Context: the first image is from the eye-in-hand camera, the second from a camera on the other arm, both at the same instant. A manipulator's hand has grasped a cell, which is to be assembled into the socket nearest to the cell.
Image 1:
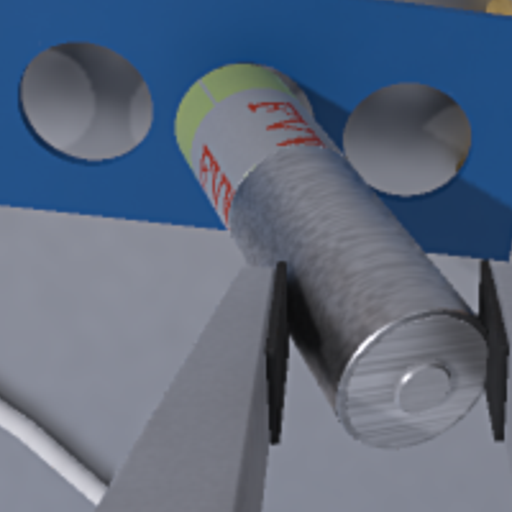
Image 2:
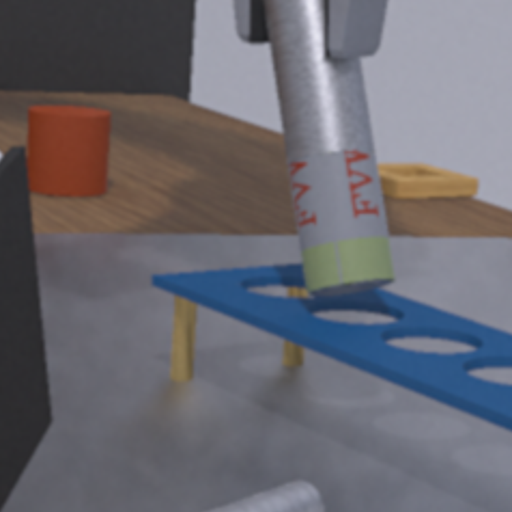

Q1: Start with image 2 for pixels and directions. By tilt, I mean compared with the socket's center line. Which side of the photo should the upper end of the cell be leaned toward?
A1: The right.
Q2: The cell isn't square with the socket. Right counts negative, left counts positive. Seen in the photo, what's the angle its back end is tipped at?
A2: 13°
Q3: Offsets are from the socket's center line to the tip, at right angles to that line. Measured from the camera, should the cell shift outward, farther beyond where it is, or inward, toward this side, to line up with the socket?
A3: Outward
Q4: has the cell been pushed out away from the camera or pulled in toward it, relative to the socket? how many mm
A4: pulled in toward the camera, 3.2 mm
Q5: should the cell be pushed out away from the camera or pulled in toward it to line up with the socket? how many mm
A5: pushed out away from the camera, 3.2 mm
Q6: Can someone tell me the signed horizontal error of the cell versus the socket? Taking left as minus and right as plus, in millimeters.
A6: -1.2 mm
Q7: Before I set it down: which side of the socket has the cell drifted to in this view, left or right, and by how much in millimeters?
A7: Left, 1.2 millimeters
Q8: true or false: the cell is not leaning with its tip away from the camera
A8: true
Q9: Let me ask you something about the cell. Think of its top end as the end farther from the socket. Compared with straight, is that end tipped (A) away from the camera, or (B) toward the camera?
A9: A
